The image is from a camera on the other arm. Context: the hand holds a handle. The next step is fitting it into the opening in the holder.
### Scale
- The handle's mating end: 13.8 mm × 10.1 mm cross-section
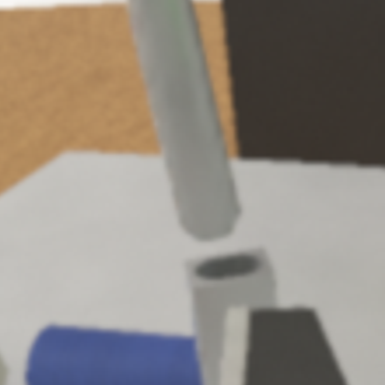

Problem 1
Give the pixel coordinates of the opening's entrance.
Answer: (228, 266)
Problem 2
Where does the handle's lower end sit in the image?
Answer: (214, 235)
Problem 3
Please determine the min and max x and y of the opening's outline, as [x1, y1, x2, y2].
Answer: [194, 254, 262, 280]
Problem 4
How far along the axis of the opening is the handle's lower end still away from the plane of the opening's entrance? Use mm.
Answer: 8.0 mm
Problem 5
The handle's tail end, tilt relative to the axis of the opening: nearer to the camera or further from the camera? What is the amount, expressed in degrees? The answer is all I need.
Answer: further, 4°
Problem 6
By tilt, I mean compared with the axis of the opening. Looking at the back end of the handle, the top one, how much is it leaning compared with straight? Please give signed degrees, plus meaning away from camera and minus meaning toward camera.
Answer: +4°
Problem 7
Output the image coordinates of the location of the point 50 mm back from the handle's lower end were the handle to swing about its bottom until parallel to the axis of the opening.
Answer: (187, 12)
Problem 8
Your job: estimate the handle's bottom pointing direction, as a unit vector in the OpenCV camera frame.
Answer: [0.18, 0.89, 0.43]
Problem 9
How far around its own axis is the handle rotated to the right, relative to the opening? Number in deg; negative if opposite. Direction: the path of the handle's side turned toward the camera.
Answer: -8
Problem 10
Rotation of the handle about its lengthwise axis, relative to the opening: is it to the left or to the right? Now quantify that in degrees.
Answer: left, 8°
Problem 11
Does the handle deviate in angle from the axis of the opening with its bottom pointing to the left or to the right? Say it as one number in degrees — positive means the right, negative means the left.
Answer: +6
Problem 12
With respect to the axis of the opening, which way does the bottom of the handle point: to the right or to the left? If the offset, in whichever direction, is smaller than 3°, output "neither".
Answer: right
